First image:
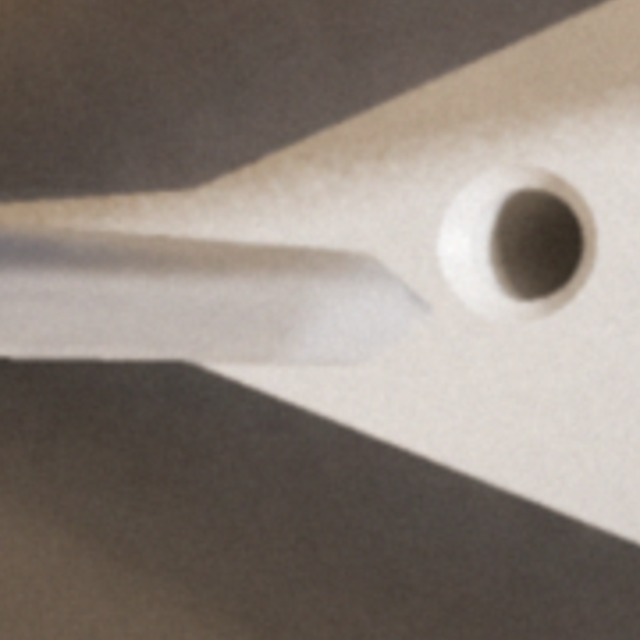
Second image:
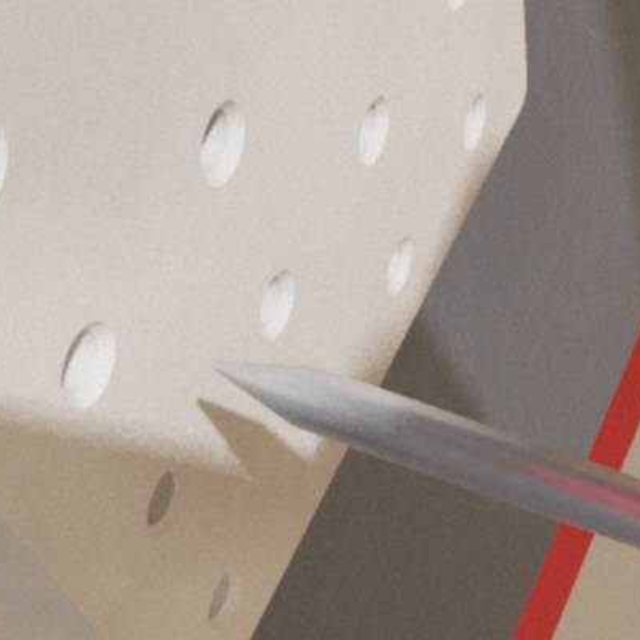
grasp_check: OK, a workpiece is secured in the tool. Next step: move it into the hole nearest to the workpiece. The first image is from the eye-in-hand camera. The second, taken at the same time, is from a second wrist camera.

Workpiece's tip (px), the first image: [426, 311]
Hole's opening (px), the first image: [517, 244]
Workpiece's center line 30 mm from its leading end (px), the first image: [52, 294]
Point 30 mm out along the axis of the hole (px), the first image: [198, 214]
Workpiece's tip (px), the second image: [216, 365]
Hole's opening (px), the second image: [88, 366]
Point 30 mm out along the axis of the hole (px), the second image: [447, 491]
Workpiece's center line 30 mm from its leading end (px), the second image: [584, 494]
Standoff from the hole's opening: 10 mm
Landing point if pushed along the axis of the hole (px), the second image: [105, 327]
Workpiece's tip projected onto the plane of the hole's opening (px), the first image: [517, 316]

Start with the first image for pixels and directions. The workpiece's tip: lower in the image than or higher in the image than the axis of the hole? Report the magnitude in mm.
Lower, 3 mm

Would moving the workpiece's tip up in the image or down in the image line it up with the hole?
Up

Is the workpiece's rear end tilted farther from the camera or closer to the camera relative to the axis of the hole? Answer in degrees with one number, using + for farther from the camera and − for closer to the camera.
1
